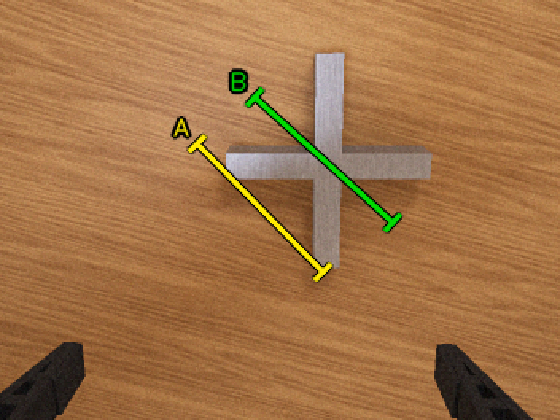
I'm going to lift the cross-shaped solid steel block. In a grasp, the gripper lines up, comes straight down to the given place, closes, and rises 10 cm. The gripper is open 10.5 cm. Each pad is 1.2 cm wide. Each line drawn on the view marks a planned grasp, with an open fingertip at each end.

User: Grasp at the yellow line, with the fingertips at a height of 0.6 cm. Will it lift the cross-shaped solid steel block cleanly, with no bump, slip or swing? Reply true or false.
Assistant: false
